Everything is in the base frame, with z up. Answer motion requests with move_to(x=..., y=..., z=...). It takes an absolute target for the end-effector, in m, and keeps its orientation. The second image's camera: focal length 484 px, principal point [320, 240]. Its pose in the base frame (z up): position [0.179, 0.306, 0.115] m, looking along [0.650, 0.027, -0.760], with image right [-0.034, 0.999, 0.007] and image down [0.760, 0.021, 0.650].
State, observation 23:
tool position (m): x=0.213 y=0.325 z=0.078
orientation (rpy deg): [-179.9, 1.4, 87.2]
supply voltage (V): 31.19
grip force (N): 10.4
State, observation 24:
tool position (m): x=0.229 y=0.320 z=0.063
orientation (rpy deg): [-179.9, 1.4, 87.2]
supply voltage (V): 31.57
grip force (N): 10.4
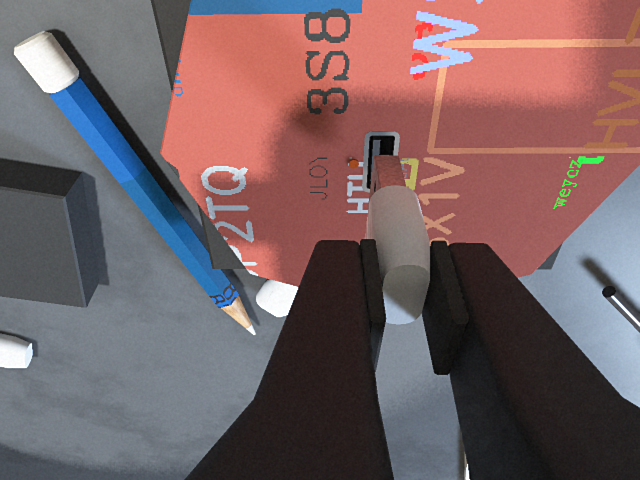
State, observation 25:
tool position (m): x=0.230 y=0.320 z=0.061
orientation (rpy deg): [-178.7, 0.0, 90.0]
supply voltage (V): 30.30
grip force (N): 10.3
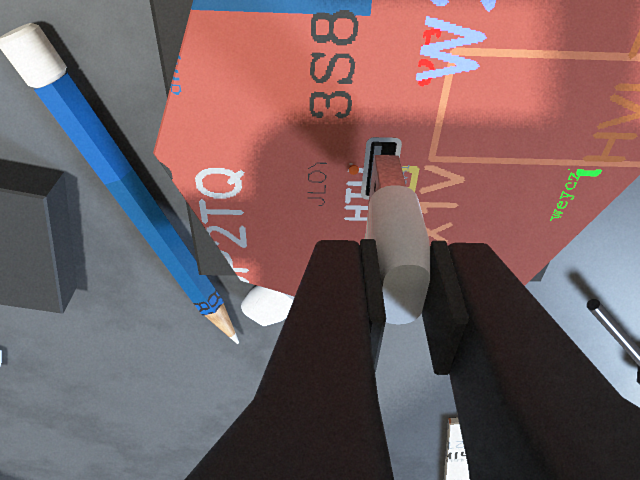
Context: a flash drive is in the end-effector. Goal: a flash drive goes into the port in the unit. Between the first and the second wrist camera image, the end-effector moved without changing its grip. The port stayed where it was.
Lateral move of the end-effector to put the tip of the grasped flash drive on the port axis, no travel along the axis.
move_to(x=0.230, y=0.320, z=0.061)

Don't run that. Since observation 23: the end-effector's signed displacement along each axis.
x=0.017 y=-0.005 z=-0.017

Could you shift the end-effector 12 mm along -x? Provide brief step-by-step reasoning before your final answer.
Now at x=0.230 y=0.320 z=0.061
Move by x=-0.012 y=0.000 z=0.000
x: 0.230 - 0.012 = 0.218
y: 0.320 + 0.000 = 0.320
z: 0.061 + 0.000 = 0.061
Answer: move_to(x=0.218, y=0.320, z=0.061)
